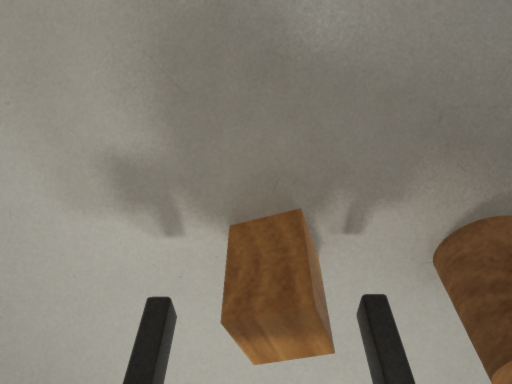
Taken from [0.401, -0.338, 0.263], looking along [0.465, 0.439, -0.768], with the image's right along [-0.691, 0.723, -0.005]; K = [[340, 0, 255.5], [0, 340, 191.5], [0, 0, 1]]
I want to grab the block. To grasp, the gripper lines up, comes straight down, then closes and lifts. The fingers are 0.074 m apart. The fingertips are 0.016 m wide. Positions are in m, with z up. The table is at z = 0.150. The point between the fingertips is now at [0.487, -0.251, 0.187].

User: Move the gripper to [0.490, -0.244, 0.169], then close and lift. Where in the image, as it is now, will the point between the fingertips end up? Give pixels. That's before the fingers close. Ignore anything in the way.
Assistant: [271, 278]

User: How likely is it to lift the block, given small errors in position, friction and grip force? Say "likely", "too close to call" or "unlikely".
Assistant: likely

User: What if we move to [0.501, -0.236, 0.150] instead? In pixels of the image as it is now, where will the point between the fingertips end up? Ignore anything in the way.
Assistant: [267, 264]

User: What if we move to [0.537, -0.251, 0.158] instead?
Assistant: [199, 294]

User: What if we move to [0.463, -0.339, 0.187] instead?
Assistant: [89, 135]

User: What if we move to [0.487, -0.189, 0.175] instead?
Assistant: [352, 331]

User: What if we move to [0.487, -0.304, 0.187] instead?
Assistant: [153, 244]

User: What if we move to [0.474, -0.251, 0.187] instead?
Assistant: [291, 291]
